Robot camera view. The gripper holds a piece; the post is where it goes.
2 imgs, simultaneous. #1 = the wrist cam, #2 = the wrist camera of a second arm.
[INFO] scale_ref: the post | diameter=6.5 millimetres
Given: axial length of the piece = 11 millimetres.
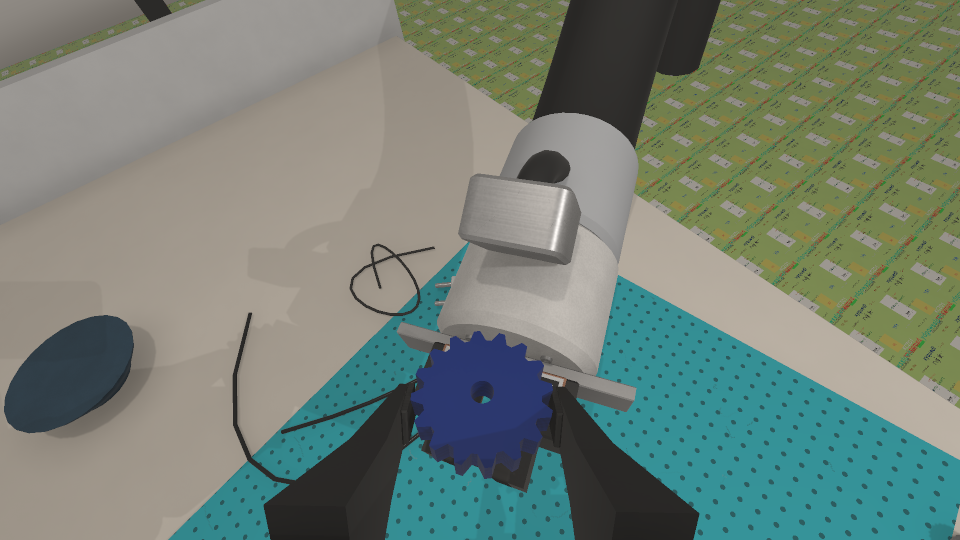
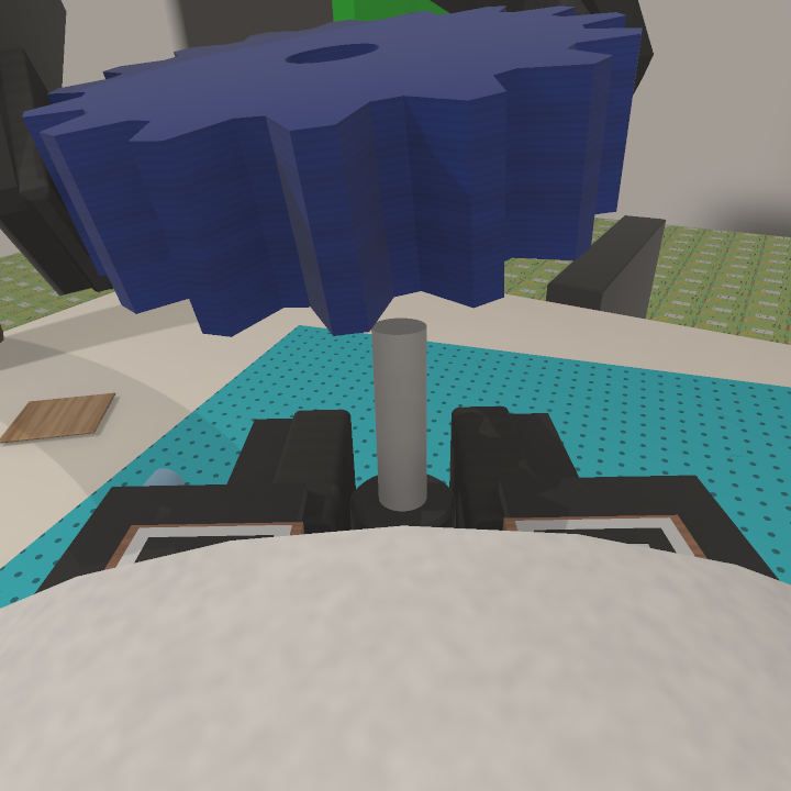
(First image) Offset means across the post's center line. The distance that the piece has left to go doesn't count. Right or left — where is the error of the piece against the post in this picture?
Right
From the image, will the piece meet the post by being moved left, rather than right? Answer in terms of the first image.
Yes
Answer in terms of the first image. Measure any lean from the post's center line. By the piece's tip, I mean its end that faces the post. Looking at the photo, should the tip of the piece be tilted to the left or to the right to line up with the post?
To the right.
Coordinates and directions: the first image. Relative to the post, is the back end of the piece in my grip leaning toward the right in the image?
Yes
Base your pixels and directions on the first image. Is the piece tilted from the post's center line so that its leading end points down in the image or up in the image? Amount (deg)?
Down, 12.1°
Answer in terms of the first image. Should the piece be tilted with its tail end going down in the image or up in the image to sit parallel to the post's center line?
Down
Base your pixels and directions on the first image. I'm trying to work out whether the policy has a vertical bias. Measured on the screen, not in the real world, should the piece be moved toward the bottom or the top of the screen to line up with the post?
Bottom
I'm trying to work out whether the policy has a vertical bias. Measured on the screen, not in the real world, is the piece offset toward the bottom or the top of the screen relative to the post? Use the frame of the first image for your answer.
Top
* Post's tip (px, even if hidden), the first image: (469, 441)
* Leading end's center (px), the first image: (481, 406)
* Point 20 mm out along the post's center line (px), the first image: (457, 434)
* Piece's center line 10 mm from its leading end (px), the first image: (482, 393)
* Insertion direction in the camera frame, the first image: [0.16, 0.47, 0.87]
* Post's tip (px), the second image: (398, 326)
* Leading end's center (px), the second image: (355, 200)
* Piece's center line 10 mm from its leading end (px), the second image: (335, 74)
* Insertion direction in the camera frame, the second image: [0.02, 0.91, 0.42]
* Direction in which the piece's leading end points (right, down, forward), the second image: [0.11, 0.77, 0.63]
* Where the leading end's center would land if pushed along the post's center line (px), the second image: (363, 359)
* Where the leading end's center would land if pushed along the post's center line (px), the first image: (488, 414)
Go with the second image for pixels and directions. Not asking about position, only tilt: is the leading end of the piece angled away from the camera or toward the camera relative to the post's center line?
Away
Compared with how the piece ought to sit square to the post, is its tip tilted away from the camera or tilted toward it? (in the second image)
Away from the camera
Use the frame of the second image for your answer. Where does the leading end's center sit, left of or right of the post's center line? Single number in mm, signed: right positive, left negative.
-4.0
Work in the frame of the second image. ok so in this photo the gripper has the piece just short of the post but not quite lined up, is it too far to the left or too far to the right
too far to the left
